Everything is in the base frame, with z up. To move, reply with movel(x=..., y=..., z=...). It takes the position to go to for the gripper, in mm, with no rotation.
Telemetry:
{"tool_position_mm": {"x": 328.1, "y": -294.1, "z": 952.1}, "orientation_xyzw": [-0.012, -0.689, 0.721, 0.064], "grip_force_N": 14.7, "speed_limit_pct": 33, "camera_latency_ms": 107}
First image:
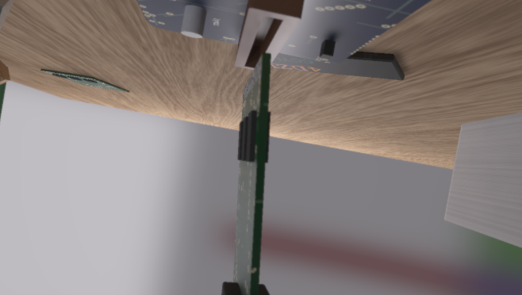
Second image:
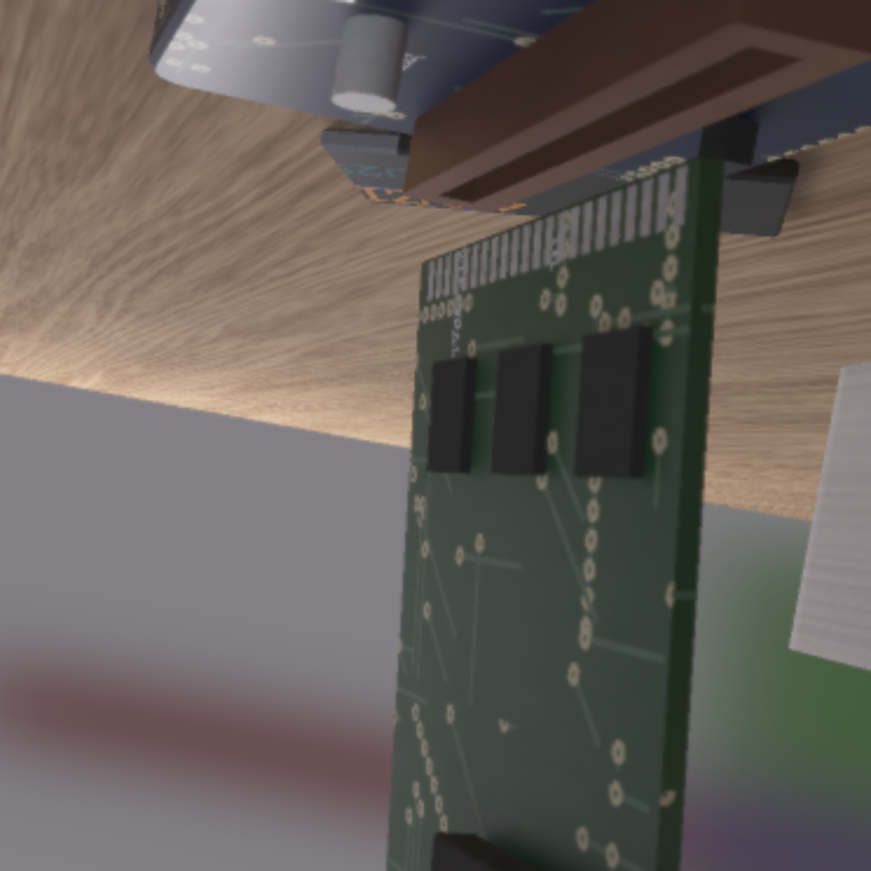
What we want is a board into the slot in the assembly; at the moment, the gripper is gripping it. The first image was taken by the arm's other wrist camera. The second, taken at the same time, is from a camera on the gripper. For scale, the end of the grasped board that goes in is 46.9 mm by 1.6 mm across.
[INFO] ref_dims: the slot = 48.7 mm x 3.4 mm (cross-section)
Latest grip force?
14.7 N

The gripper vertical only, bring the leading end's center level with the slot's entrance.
movel(x=328.1, y=-294.1, z=947.2)
